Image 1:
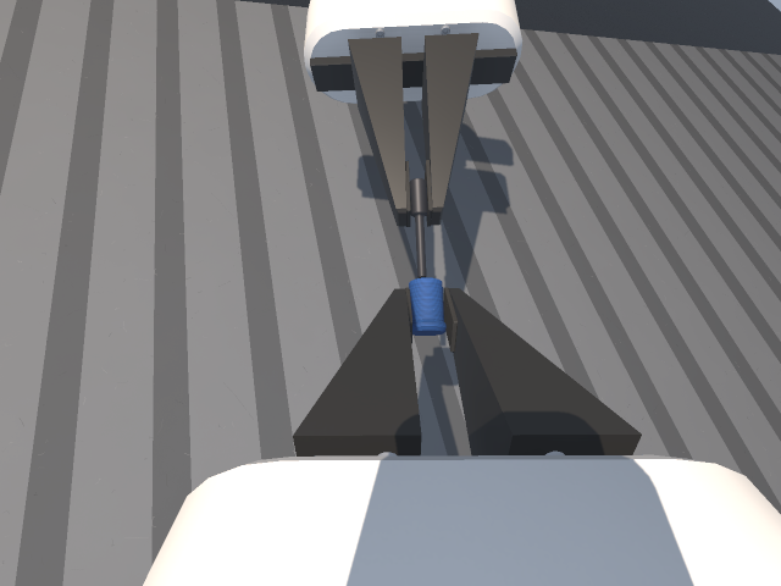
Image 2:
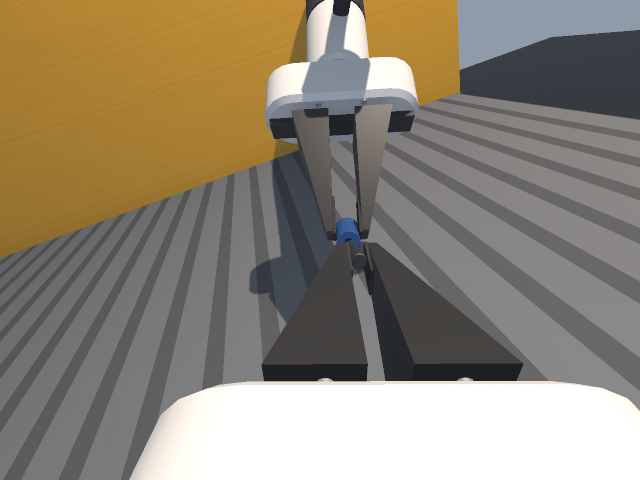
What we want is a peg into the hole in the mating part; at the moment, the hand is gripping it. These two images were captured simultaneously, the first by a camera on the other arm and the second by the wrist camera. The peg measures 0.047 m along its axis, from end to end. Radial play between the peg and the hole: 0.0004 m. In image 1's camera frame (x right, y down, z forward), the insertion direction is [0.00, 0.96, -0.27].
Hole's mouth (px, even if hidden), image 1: (425, 282)
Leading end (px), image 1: (422, 277)
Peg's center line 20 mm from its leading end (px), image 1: (420, 235)
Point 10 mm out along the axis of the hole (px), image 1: (424, 262)
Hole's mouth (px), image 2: (348, 241)
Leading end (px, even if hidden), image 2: (351, 242)
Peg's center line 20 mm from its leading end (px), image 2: (354, 249)
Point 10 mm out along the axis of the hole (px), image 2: (349, 248)
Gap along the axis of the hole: 0.2 cm
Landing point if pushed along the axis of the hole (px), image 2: (350, 241)
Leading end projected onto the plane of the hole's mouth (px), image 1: (422, 282)
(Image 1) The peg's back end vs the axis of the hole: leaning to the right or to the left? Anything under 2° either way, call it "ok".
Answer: ok
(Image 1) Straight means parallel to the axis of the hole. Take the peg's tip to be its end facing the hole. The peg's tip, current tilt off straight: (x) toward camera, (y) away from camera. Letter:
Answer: y
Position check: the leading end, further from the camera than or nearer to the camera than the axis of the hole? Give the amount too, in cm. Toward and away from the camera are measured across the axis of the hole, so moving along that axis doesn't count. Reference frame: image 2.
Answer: 0.0 cm
